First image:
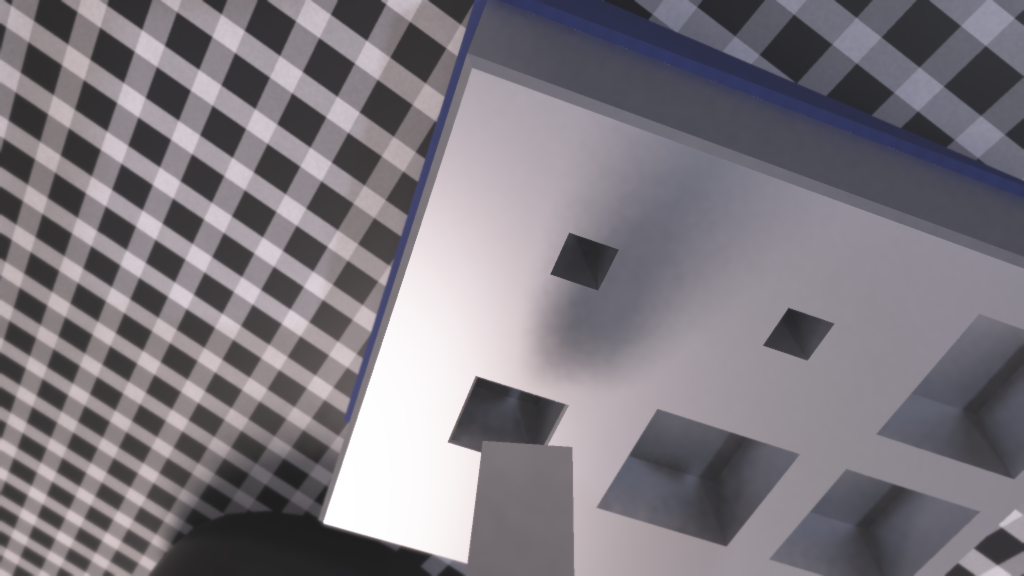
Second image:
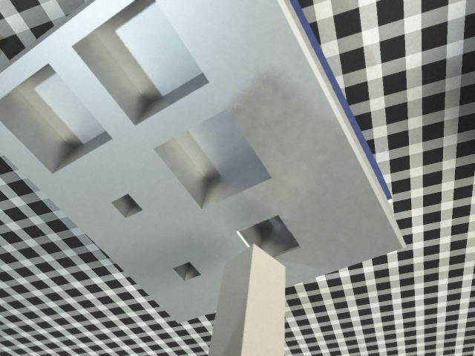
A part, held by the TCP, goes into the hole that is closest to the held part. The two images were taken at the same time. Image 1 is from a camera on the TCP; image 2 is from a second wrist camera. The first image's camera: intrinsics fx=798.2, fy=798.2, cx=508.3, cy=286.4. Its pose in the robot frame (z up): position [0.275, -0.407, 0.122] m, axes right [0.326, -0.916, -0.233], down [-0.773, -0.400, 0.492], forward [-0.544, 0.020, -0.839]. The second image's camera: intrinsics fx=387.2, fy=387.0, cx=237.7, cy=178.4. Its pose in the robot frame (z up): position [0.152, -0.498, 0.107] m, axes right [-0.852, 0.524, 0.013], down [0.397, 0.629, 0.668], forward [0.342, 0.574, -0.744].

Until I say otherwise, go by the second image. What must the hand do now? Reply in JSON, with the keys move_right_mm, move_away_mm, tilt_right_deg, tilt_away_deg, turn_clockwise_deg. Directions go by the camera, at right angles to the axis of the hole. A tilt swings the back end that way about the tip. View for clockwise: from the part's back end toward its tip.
{"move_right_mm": 3.9, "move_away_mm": 0.9, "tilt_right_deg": 2, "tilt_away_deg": -1, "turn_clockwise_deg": 17}
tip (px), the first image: [525, 476]
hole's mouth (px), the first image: [506, 424]
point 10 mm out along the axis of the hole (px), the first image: [501, 473]
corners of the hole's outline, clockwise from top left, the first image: [477, 378], [565, 406], [533, 466], [450, 441]
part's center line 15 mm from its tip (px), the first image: [520, 565]
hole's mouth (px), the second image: [268, 239]
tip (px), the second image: [254, 265]
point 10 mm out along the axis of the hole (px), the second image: [268, 263]
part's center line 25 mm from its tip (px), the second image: [246, 347]
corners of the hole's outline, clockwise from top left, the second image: [238, 232], [278, 216], [299, 246], [260, 261]
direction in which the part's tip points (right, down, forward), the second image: [0.11, -0.56, 0.82]
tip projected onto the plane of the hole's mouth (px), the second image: [256, 236]
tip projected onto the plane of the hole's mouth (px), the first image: [530, 416]
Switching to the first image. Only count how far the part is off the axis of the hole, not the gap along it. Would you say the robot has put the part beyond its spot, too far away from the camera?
No
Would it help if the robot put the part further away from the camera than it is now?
Yes
